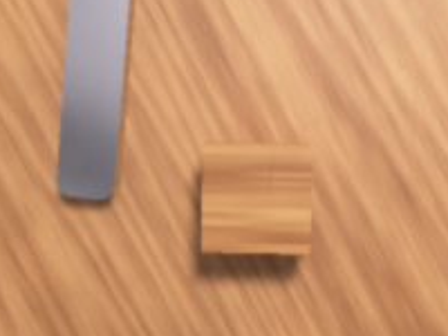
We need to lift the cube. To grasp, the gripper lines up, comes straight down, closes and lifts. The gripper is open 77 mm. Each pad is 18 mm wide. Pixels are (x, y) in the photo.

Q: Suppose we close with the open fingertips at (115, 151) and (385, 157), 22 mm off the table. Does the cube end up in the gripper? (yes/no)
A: yes
